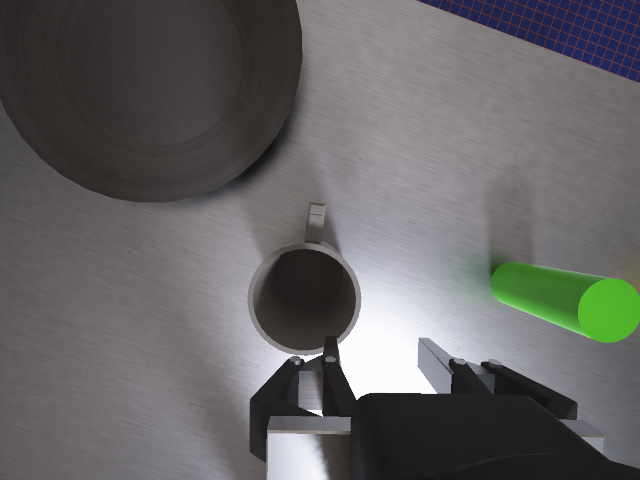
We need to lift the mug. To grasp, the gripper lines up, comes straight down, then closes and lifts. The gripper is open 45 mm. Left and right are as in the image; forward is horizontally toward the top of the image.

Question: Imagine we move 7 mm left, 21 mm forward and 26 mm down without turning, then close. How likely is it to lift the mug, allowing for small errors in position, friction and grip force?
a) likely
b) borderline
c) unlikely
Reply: b

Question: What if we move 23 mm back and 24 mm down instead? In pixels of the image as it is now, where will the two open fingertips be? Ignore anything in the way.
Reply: [333, 367] and [401, 368]

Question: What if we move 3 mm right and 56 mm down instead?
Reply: [334, 314] and [392, 315]

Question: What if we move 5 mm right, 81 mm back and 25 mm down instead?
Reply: [340, 449] and [406, 450]

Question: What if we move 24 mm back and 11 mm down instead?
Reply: [334, 380] and [409, 381]
